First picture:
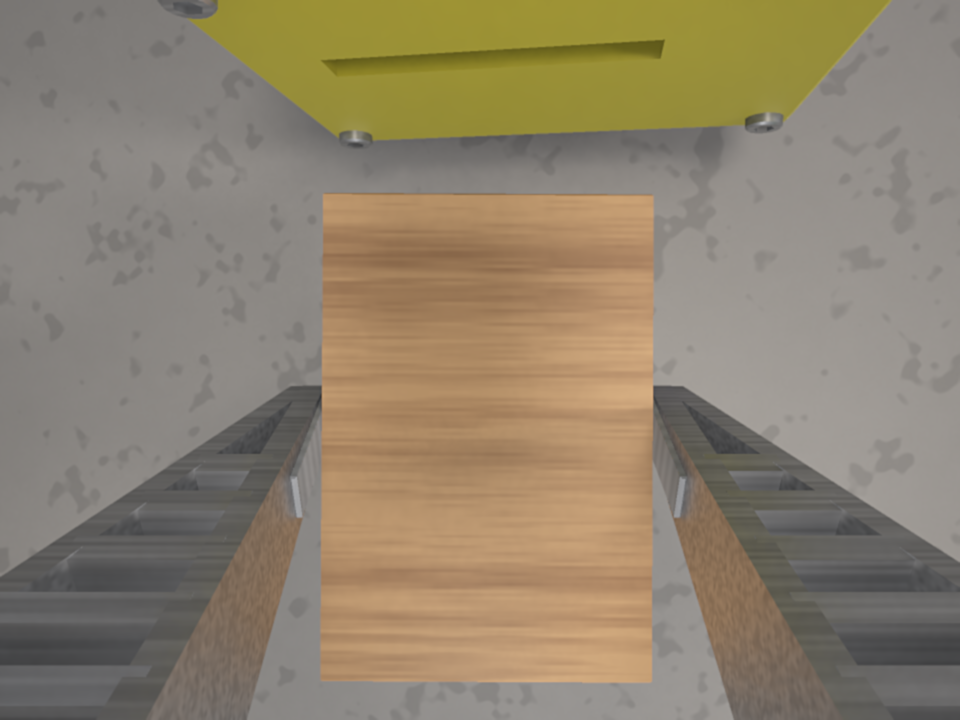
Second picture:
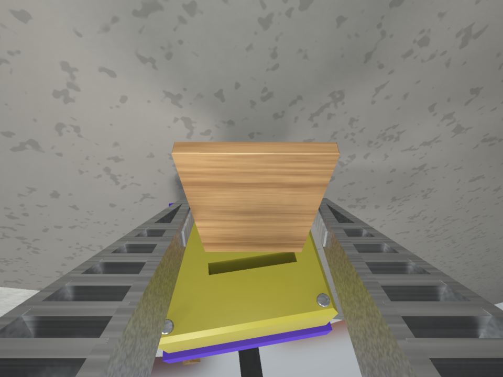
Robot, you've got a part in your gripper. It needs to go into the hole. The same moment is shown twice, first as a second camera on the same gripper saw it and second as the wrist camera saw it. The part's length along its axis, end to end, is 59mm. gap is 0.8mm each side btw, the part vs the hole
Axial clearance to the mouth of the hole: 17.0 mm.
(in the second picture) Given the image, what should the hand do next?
Twist the part 9° anticlockwise, as seen from its rear end. Then push it straight in.
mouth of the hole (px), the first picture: x=489, y=59
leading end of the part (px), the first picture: x=488, y=197
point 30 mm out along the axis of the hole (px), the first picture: x=488, y=302
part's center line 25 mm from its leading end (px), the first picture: x=487, y=399
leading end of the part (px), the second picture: x=253, y=247
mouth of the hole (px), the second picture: x=252, y=262
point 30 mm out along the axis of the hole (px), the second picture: x=253, y=231
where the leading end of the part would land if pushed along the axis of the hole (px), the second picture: x=252, y=263
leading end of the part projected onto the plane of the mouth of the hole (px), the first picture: x=488, y=58
